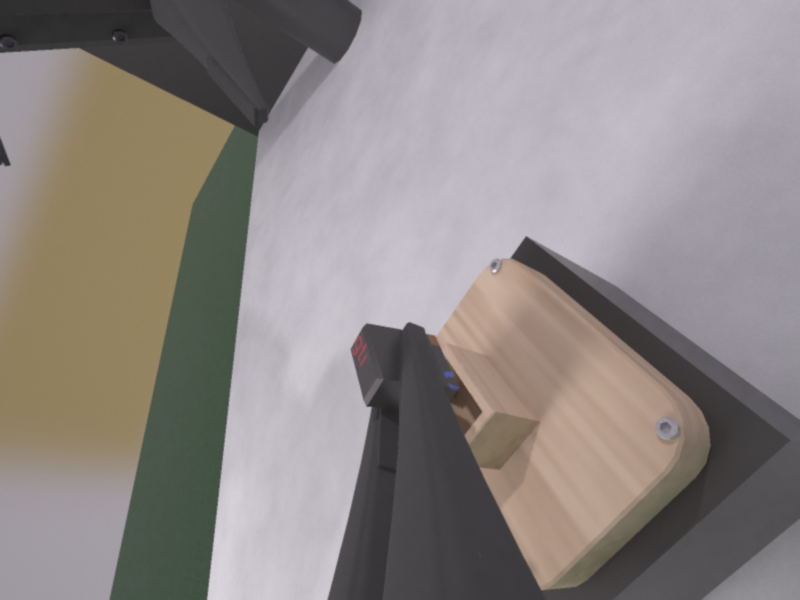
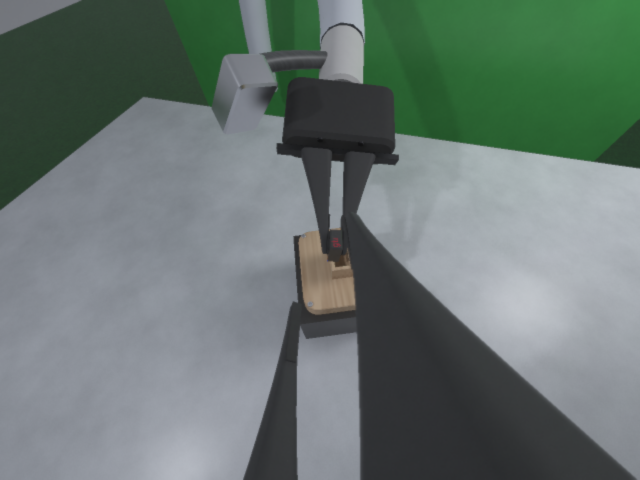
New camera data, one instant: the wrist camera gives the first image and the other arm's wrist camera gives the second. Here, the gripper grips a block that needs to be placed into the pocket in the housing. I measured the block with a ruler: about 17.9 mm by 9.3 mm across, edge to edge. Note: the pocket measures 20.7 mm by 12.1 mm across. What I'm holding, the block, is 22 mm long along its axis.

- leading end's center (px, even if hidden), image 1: (440, 373)
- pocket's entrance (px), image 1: (449, 399)
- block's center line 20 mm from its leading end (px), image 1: (370, 363)
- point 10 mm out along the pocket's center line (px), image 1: (420, 393)
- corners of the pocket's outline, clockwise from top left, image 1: (445, 358), (480, 411), (453, 445), (422, 390)
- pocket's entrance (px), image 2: (340, 255)
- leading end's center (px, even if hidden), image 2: (332, 252)
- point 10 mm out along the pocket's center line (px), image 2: (340, 249)
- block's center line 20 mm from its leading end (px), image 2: (335, 240)
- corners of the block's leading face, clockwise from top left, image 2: (328, 244), (336, 244), (336, 261), (327, 260)
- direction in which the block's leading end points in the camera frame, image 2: [-0.09, 0.53, 0.85]
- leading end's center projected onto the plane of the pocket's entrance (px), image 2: (332, 257)
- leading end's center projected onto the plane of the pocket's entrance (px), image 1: (462, 378)

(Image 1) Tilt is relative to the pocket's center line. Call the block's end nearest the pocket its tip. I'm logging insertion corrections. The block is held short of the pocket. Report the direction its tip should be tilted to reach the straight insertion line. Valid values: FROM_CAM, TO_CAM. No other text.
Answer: FROM_CAM

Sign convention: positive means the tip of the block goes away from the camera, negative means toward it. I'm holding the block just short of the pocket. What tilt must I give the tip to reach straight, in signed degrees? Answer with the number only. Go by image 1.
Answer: 6

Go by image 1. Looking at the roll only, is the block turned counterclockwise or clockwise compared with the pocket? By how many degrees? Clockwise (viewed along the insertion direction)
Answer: clockwise, 8°

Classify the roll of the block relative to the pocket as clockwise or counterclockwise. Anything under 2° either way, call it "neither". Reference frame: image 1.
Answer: clockwise

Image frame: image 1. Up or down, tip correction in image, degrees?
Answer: Down 6°

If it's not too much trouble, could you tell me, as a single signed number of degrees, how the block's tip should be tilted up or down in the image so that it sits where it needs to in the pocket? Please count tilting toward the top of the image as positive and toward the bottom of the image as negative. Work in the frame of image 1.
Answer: -6°

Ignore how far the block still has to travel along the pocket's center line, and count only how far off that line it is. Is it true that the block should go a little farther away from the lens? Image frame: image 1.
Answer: Yes

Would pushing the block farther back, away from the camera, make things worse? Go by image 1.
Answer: No

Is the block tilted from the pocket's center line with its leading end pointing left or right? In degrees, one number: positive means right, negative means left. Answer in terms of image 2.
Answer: -8

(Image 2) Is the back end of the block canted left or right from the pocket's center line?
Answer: right

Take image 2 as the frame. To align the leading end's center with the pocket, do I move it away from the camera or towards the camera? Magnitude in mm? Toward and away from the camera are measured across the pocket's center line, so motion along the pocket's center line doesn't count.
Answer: away, 2 mm
